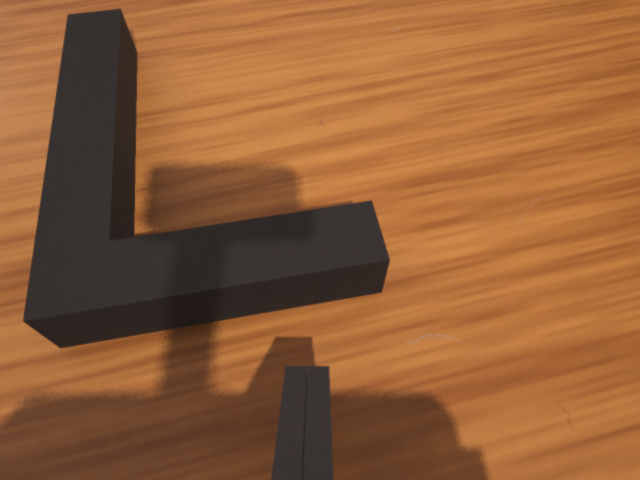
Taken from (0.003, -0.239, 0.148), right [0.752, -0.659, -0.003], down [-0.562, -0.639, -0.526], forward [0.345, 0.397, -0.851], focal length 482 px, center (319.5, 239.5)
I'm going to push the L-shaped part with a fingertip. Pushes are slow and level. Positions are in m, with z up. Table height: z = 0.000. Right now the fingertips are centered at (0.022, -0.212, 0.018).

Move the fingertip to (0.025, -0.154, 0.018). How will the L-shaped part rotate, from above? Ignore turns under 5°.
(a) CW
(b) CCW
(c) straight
c

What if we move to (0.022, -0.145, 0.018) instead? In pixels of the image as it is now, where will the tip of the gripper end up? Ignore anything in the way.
(173, 234)
